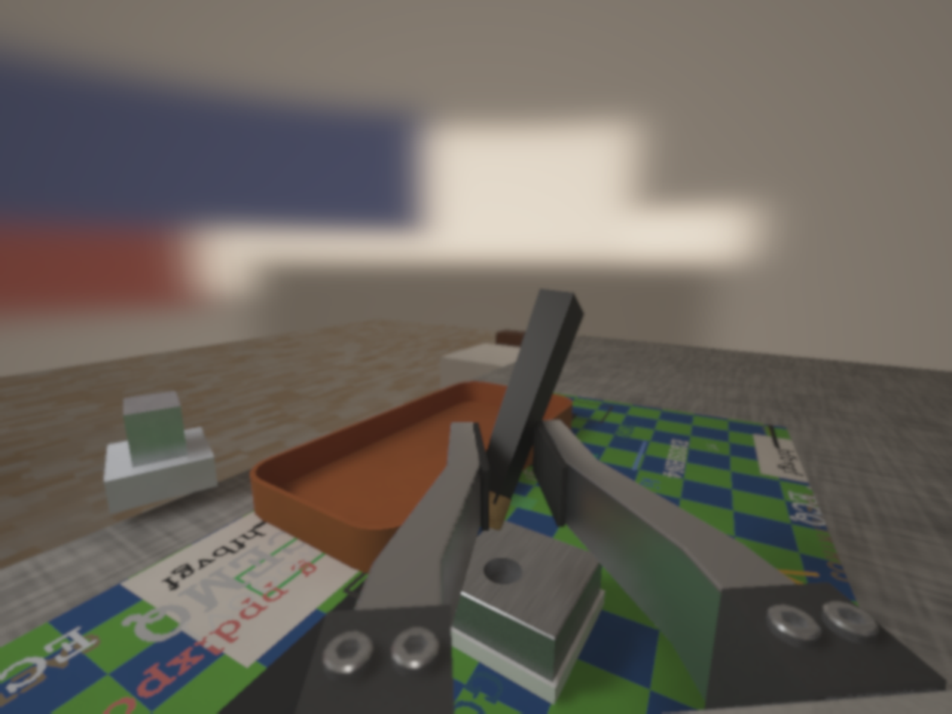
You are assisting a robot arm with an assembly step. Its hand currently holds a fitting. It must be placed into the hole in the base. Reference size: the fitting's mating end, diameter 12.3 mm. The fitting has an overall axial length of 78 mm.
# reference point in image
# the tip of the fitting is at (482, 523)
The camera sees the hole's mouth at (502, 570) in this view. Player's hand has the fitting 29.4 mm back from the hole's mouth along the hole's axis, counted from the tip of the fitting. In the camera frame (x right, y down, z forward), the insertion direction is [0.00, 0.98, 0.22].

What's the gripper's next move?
Tilt the fitting's rear end 19.8 degrees to the left and 27.9 degrees toward the viewer, pivoting on its tip. Shift the fitting 7.0 mm to the right and 16.5 mm away from the viewer. Then slide it straight in.
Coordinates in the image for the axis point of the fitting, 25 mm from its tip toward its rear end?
(510, 445)
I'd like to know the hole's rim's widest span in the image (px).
39 px
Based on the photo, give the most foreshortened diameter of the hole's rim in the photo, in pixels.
27 px
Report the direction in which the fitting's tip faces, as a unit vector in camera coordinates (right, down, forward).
[-0.36, 0.90, -0.23]
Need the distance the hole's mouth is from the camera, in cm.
17.6 cm
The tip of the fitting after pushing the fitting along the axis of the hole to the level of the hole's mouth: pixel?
(481, 604)
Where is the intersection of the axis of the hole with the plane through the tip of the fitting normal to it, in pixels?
(504, 495)
